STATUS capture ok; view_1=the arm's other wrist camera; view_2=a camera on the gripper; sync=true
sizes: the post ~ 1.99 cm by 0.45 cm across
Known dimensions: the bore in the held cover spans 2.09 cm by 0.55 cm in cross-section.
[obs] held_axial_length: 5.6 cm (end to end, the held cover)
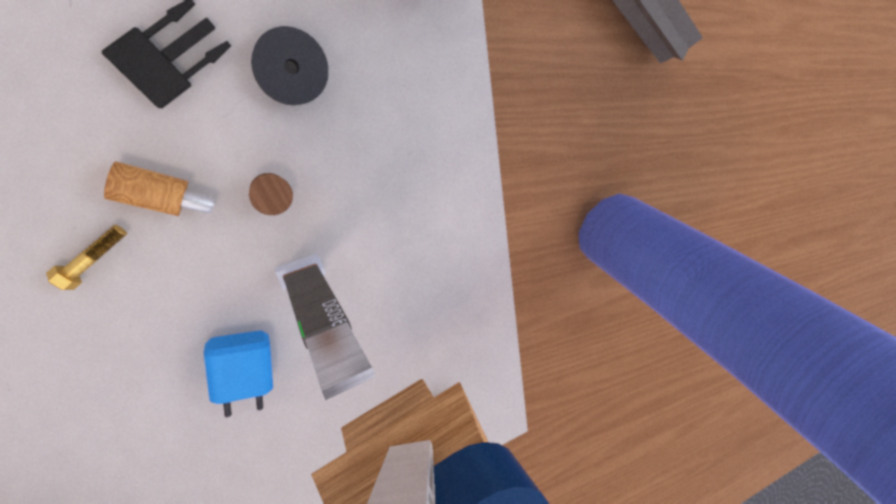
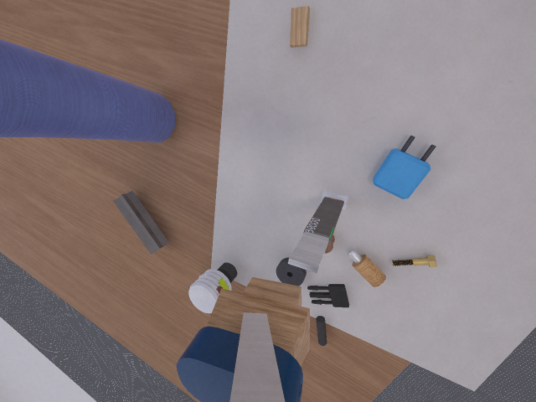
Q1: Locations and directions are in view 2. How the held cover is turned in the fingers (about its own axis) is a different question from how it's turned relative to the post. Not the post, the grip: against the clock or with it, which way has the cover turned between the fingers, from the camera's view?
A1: against
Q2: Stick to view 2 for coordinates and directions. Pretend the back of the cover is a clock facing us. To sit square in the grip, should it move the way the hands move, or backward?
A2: It should move the way the hands move, 9°.
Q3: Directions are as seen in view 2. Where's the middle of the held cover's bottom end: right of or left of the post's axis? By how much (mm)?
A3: left, 7.0 mm
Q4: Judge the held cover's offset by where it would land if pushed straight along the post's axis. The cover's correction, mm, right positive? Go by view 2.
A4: 7.0 mm
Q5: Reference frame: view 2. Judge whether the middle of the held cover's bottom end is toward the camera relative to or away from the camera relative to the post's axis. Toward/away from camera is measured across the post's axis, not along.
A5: away
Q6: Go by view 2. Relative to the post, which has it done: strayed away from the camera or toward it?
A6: away
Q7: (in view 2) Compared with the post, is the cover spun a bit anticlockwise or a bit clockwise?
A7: anticlockwise
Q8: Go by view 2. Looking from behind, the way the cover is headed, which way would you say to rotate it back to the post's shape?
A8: Clockwise.
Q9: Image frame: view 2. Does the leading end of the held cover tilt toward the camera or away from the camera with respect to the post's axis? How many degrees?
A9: toward, 2 deg
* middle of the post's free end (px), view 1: [349, 383]
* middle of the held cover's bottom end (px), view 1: [390, 417]
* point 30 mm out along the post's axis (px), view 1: [371, 434]
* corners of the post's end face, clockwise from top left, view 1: [321, 391], [372, 367], [375, 376], [325, 400]
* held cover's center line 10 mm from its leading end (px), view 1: [399, 436]
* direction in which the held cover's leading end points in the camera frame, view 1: [-0.36, -0.25, 0.90]
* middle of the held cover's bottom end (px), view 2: [276, 290]
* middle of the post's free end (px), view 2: [302, 265]
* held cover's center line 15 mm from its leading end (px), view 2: [267, 310]
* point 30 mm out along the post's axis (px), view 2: [288, 295]
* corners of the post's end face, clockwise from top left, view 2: [288, 258], [318, 268], [317, 273], [288, 263]
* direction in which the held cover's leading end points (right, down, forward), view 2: [0.35, -0.40, 0.85]
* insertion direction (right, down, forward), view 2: [0.40, -0.34, 0.85]
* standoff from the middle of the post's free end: 28.3 mm
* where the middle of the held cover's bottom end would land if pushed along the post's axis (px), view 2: [291, 263]
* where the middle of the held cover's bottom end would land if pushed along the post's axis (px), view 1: [367, 372]
